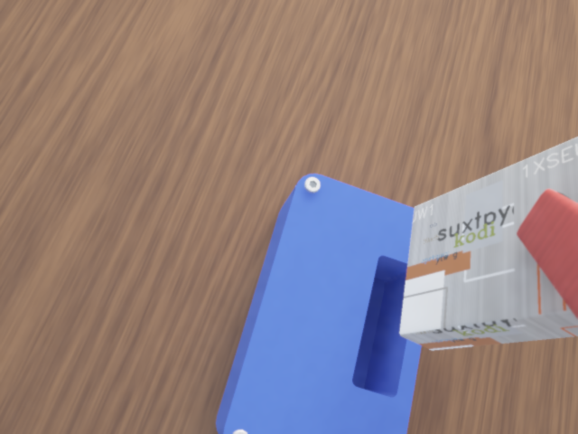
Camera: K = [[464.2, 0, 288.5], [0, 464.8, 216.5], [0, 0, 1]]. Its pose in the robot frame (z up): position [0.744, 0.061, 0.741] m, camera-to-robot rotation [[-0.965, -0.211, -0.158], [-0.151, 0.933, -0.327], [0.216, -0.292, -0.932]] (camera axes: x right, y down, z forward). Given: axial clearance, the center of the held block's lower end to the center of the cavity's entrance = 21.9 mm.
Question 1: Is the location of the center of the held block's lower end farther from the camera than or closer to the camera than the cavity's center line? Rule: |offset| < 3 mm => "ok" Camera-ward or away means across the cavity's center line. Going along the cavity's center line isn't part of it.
Farther
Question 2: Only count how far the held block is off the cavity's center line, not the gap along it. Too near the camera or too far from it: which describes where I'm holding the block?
Too far from it.
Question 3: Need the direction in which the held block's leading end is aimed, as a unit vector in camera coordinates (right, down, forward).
[-0.53, 0.30, 0.79]
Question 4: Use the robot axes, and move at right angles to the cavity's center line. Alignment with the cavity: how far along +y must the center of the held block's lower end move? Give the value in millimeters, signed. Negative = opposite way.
13.6
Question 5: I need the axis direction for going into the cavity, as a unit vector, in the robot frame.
[0.00, 0.00, -1.00]
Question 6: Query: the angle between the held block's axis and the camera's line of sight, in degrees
50 degrees
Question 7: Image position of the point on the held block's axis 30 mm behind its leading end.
(509, 251)
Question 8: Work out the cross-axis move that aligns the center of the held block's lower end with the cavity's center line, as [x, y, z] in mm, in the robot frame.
[1.0, 13.6, 0.0]
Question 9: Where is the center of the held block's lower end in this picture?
(422, 274)
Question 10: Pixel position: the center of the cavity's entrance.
(387, 323)
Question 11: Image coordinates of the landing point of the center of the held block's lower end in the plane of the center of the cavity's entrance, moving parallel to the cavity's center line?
(393, 285)
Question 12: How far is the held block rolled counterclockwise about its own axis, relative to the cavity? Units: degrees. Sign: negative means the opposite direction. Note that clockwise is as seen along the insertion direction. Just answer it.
-1
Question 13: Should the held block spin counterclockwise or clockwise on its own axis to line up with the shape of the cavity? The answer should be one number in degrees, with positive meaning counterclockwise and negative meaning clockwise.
1
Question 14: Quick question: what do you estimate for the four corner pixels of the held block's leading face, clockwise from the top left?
(413, 205), (442, 223), (432, 351), (398, 335)
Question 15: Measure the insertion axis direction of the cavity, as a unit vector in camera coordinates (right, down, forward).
[-0.22, 0.29, 0.93]
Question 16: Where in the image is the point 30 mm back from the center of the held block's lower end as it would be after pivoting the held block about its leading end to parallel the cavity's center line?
(480, 253)
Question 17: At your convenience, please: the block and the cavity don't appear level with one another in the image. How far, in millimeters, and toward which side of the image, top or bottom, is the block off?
Toward the top, 12.0 mm
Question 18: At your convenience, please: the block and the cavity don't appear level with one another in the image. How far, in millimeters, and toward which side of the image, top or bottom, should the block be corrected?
Toward the bottom, 12.0 mm
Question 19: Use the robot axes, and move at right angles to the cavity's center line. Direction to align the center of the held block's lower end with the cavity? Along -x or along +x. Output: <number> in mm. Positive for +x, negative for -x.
1.0
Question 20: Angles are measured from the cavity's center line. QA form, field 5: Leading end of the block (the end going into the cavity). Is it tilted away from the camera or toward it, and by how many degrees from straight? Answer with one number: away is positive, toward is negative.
-20°
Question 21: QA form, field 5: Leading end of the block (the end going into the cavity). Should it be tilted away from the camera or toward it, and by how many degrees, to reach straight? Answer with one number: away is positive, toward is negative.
20°
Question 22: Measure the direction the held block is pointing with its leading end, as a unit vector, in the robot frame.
[0.32, 0.10, -0.94]
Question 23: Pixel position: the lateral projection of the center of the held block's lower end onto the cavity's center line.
(417, 317)
